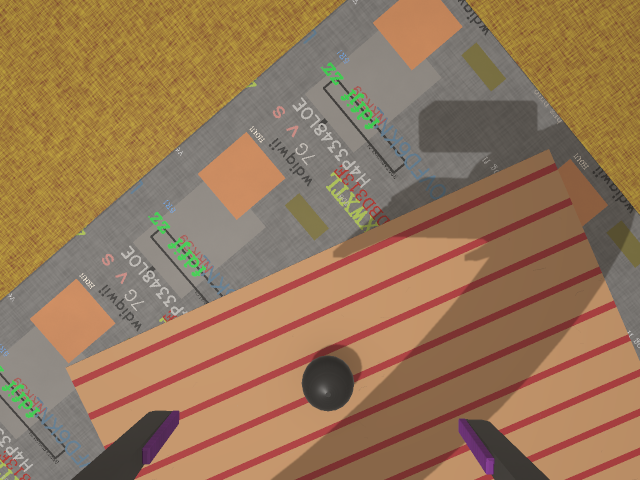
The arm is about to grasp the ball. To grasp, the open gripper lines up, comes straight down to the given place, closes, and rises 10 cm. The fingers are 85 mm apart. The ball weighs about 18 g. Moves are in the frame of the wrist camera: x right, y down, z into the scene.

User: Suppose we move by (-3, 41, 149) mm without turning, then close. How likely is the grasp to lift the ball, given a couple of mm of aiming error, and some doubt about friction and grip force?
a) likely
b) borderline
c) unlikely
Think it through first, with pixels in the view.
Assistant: Open fingertips: (254, 373) and (374, 377)
Their height above the table: 31 mm
Way in: clear.
The fingers overlap it by 5 mm from their tips.
They meet a corner or a slope.
That's too steep for friction to hold.
Answer: c

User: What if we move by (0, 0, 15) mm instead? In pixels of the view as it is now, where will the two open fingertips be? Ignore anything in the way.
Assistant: (196, 396) and (442, 403)

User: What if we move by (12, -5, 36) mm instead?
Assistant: (242, 362) and (453, 367)
